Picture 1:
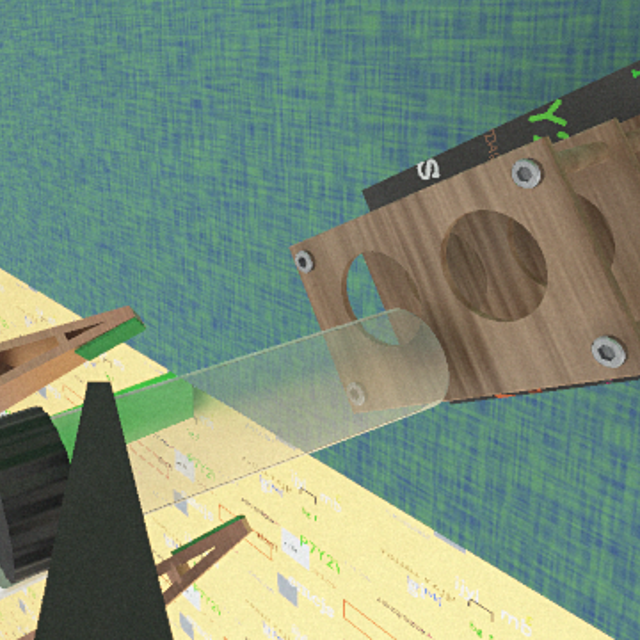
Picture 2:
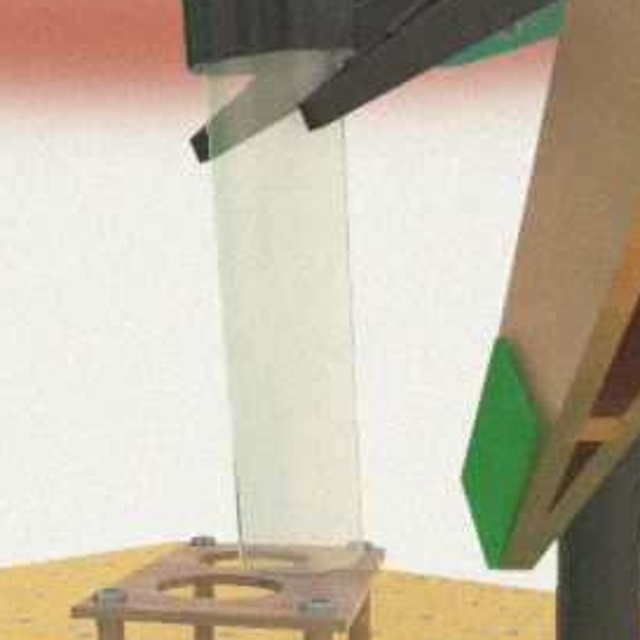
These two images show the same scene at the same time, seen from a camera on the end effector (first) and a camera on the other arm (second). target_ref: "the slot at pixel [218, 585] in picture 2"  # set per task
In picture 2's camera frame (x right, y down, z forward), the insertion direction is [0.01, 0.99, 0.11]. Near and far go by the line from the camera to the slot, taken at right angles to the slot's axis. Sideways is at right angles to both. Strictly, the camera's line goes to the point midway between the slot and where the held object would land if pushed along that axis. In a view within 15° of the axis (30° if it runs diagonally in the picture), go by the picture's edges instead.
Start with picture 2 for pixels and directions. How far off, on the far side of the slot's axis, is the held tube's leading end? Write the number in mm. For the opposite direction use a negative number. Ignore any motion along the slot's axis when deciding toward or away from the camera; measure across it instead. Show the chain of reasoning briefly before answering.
Picture 2: leading end at [301, 559], slot at [218, 585]
Picture 1: leading end at [413, 356], slot at [379, 299]
Let g be the gap along the axis, d the offset away from picture 2's camera, and s the offset to the right in picture 2
s ≈ 16.0 mm
In picture 2 it looks 5.2 mm out along the axis: 0.98 g + 0.18 d - 0.01 s = 5.2
In picture 1 it looks -1.7 mm out along the axis: 0.7 g - 0.71 d - 0.1 s = -1.7
Solving: g = 4.6 mm, d = 4.7 mm
=> 4.7

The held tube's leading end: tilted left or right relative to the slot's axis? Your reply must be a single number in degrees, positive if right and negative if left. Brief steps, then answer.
Leading end at [301, 559]
50 mm back along its center line: [286, 300]
If it were straight, that would be at [302, 299]
The difference has a component of 17.9 px left
At about 5.38 px/mm, that's 17.9 / 5.38 = 3.3 mm
Its tail end leans asin(3.3 / 50) = 4° that way, so its leading end points right
=> 4

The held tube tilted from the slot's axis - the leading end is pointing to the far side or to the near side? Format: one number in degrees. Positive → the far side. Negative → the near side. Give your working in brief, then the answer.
If it were straight, the held tube would be seen about 81° from end-on
It's seen about 72° from end-on
Its tail end leans 81 - 72 = 9° to the near side, so its leading end points to the far side
=> 9
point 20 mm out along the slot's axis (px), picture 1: [323, 320]
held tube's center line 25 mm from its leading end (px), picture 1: [327, 386]
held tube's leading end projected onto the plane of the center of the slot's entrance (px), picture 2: [301, 582]
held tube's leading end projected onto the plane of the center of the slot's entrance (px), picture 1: [425, 351]
